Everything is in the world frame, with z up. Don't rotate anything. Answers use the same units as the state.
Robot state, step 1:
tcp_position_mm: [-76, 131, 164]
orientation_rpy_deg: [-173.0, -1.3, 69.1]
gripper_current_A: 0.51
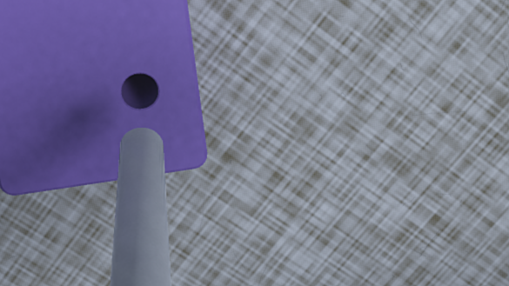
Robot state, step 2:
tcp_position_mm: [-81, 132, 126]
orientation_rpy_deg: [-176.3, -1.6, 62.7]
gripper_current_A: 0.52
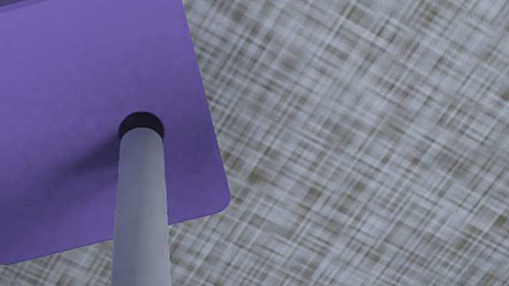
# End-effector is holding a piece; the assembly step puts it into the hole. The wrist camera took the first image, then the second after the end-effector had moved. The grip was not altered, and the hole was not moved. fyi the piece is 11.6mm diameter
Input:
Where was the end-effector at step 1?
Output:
[-76, 131, 164]

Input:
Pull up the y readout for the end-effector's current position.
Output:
132

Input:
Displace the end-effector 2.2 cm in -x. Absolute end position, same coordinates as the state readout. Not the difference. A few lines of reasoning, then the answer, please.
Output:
Now at [-81, 132, 126]
Move by [-22, 0, 0]
x: -81 - 22 = -103
y: 132 + 0 = 132
z: 126 + 0 = 126
So: [-103, 132, 126]
